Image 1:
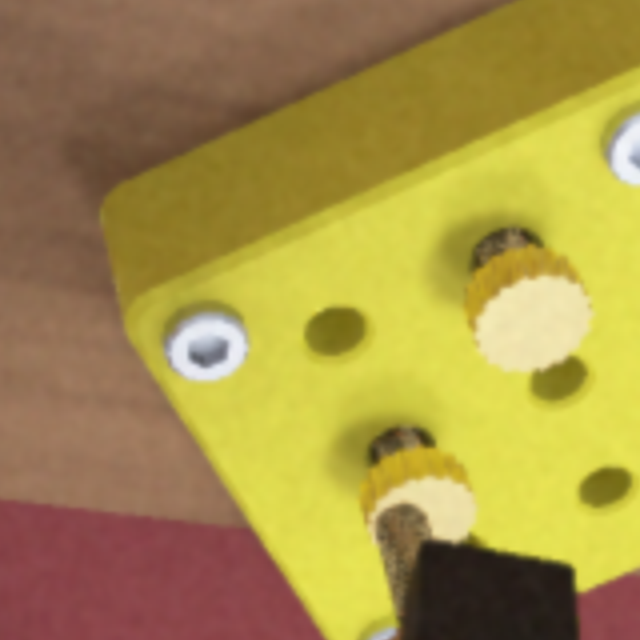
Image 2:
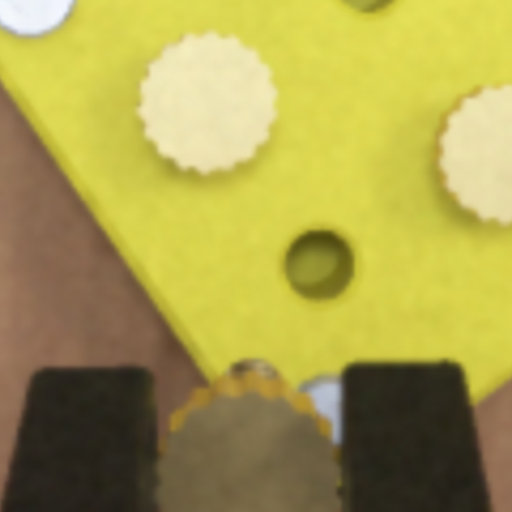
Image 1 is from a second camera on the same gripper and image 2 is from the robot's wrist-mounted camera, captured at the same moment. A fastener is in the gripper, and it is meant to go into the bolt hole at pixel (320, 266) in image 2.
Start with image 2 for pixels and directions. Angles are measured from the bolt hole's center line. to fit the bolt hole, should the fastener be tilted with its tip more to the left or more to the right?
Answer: left
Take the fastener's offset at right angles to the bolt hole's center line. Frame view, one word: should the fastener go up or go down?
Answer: up
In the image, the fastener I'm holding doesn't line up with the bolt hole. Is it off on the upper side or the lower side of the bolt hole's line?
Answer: lower
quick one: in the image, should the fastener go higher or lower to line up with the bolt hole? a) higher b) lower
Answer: a
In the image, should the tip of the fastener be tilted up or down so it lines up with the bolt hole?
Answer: down
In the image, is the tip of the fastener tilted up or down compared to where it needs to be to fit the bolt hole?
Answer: up
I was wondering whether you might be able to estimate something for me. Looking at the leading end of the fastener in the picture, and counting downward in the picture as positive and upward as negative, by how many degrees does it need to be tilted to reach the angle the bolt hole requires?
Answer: +4°
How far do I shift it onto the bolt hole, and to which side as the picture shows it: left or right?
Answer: 7.2 mm to the right
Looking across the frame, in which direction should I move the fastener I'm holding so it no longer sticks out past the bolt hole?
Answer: To the right.
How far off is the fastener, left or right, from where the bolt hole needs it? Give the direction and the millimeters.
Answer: 7.2 mm left
